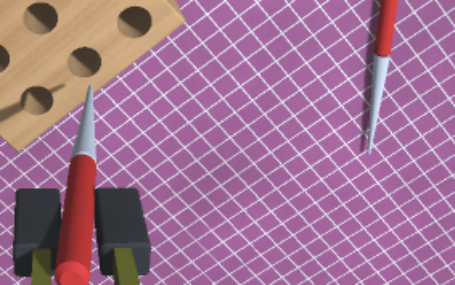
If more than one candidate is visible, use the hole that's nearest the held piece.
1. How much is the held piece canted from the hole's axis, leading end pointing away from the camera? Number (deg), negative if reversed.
8
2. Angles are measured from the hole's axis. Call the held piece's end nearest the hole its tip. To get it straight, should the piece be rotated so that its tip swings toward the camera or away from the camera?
Toward the camera
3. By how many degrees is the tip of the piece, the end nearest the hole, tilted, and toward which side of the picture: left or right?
5° to the right
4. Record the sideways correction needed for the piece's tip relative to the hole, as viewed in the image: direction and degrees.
Left, 5°
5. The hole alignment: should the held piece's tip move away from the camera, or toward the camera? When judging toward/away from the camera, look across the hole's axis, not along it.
toward
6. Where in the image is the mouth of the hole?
(84, 62)
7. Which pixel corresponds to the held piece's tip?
(90, 86)
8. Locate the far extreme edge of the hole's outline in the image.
(86, 77)
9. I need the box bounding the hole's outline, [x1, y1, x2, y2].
[67, 47, 101, 77]
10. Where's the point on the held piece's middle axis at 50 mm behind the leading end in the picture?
(82, 175)
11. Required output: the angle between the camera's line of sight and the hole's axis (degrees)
27°
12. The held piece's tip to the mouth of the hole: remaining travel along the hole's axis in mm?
12 mm
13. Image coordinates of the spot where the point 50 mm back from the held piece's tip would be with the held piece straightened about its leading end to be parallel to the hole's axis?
(105, 202)
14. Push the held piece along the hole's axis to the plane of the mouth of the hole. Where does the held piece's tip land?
(88, 66)
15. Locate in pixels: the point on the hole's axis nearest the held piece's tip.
(86, 82)
